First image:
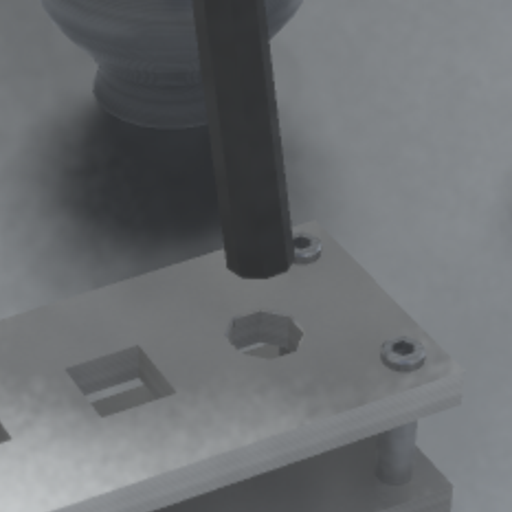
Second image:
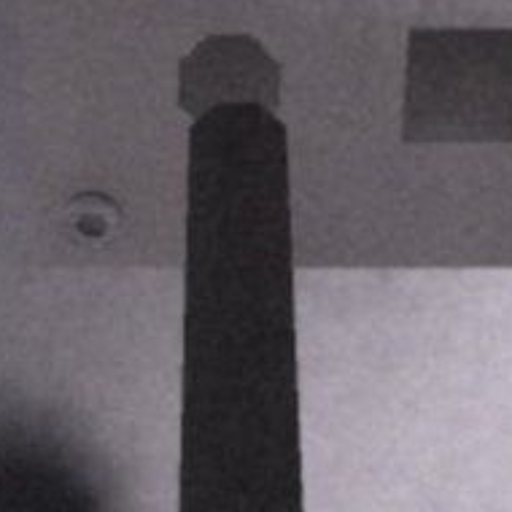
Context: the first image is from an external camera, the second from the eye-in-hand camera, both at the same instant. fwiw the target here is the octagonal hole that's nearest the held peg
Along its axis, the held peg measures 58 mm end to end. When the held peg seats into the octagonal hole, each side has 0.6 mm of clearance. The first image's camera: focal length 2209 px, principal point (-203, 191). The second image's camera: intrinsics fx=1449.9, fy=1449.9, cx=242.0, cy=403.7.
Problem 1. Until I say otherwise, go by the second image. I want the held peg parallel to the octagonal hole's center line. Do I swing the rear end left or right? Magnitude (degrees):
Left, 0.7 degrees
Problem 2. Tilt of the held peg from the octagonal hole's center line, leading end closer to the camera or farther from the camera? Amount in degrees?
Closer, 14.5 degrees
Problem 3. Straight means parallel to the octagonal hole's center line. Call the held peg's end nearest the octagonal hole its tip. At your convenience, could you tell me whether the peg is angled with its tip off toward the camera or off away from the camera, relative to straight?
Toward
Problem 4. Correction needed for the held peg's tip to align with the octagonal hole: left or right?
Left
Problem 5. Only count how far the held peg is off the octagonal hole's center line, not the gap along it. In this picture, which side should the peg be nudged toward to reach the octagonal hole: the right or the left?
It should be nudged toward the left.
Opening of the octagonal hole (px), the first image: (265, 333)
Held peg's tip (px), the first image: (261, 266)
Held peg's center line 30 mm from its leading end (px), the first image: (233, 47)
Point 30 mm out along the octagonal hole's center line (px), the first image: (270, 145)
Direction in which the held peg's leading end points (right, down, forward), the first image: [0.19, 0.91, 0.37]
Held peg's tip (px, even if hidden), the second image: (237, 138)
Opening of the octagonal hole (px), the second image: (228, 86)
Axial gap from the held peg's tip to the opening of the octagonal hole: 11.3 mm
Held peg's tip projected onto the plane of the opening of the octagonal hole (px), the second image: (238, 87)
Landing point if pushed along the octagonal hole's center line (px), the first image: (259, 335)
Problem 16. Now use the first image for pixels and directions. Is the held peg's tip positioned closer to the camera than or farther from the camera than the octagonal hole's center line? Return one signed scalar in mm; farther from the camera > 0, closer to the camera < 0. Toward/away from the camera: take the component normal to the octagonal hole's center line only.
-0.4
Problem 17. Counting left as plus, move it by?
-0.7 mm
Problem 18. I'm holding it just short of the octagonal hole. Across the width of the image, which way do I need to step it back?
To the right.
